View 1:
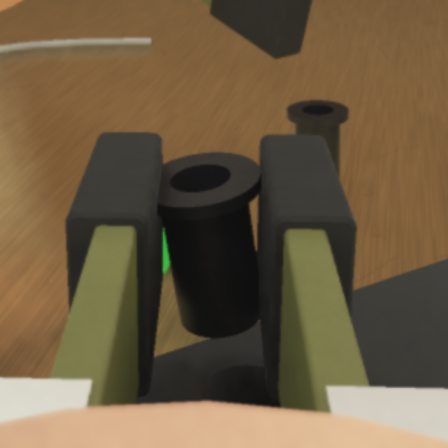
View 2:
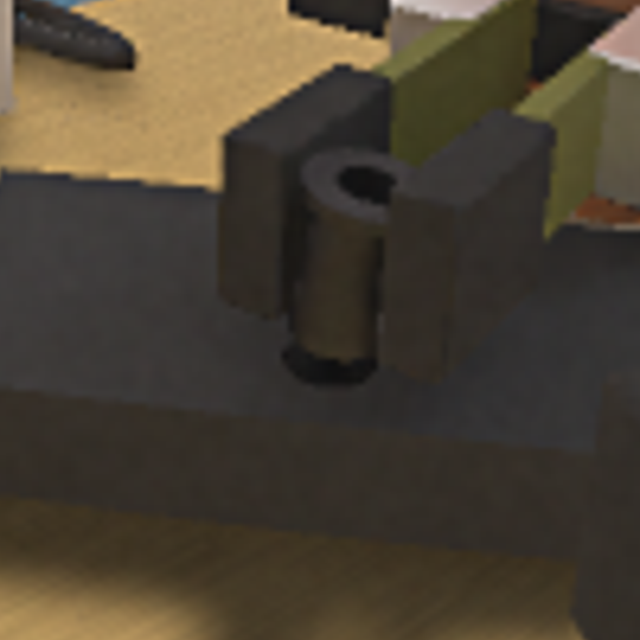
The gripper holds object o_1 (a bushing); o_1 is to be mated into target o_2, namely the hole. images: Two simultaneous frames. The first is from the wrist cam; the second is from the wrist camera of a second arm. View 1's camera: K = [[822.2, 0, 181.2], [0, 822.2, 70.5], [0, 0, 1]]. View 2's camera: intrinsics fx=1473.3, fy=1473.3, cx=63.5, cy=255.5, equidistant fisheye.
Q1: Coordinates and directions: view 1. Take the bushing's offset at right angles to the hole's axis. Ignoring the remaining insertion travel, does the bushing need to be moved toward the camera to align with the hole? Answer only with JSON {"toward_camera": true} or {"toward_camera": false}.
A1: {"toward_camera": true}
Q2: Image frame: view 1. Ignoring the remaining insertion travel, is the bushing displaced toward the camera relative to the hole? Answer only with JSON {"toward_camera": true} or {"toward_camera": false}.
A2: {"toward_camera": false}
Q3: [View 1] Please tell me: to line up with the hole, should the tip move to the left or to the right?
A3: right
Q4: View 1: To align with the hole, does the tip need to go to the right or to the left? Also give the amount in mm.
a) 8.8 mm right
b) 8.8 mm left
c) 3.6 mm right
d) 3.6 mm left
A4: c
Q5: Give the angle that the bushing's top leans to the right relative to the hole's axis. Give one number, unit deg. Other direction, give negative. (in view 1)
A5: -6
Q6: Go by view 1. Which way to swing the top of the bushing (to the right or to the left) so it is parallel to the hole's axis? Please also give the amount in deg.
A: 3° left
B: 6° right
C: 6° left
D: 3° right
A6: B
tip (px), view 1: (221, 311)
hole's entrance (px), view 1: (247, 393)
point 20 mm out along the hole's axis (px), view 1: (244, 274)
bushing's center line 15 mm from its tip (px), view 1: (207, 225)
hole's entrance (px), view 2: (329, 359)
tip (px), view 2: (334, 329)
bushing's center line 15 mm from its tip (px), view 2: (357, 236)
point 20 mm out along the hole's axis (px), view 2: (343, 238)
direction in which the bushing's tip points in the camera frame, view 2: [-0.10, 0.82, 0.56]
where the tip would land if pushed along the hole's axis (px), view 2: (327, 389)
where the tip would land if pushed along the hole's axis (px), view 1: (223, 367)
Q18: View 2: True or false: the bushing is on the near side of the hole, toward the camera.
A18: True
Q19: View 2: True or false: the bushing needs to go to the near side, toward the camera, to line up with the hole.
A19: False
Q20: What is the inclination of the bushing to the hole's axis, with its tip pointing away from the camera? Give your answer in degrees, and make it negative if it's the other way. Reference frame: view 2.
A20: 1
